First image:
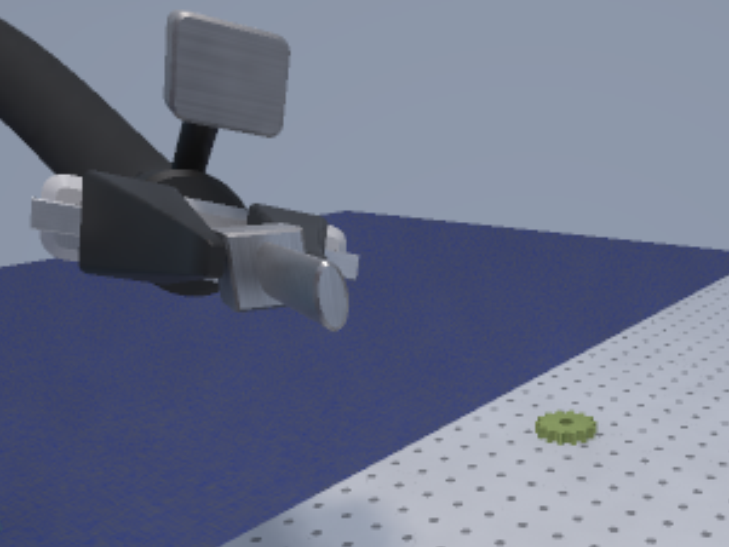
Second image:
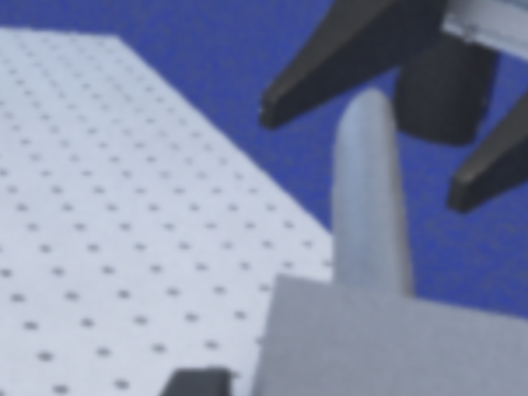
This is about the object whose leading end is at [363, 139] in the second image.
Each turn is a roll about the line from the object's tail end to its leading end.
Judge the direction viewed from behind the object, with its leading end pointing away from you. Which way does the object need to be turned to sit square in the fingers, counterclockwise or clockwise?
counterclockwise
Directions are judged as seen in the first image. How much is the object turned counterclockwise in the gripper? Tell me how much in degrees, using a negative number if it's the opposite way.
15
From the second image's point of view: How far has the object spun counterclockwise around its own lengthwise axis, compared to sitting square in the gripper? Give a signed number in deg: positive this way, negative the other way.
-15
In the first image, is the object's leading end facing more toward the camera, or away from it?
toward
